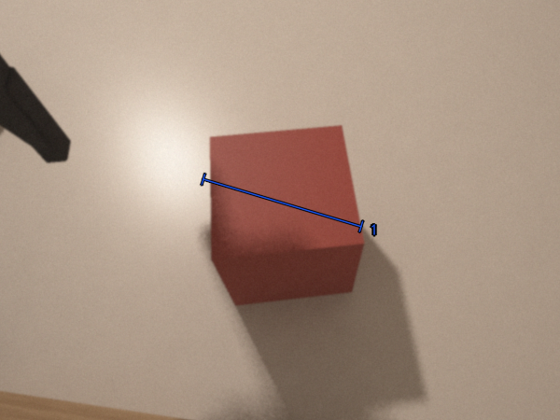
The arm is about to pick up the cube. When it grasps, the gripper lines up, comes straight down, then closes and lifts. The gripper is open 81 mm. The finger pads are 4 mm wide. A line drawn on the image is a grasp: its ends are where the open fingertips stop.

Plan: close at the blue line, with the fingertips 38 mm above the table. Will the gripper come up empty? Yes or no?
No
